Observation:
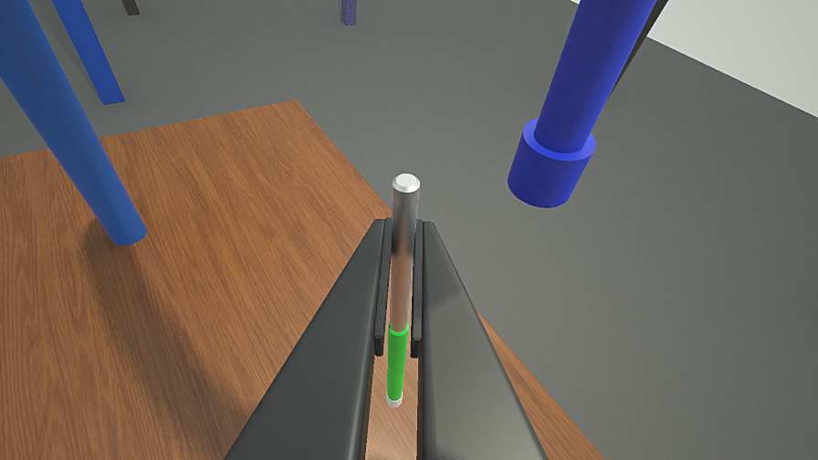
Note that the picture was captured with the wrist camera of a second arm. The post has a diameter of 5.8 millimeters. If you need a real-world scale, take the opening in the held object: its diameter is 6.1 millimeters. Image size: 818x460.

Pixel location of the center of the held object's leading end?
(538, 186)
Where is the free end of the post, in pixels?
(406, 180)
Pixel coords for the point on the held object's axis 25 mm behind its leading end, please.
(596, 47)
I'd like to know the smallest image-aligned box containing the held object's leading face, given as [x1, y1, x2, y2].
[507, 165, 570, 209]
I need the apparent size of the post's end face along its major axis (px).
20 px
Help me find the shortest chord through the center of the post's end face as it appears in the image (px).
13 px
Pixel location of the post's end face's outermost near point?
(403, 186)
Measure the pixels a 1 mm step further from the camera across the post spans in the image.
3.3
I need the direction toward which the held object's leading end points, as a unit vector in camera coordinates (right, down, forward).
[-0.01, 0.62, 0.78]
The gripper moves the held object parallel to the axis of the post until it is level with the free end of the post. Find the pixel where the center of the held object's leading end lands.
(529, 208)
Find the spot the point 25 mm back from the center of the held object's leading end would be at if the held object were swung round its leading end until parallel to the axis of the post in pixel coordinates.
(596, 42)
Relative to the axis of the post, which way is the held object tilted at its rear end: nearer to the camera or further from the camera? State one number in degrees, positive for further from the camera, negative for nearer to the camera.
-4
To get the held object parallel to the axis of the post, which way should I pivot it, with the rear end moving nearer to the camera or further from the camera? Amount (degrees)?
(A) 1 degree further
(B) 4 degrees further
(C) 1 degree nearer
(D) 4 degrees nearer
B
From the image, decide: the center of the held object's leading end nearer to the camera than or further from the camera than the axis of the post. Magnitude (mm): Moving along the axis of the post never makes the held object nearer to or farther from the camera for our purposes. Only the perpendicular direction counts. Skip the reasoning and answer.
Nearer, 1 mm
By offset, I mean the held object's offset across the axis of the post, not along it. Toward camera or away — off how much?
1 mm toward the camera.
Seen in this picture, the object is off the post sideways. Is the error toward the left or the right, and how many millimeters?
Toward the right, 25 mm
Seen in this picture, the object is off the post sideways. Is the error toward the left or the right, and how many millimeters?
Toward the right, 25 mm
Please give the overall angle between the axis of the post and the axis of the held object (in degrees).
4 degrees
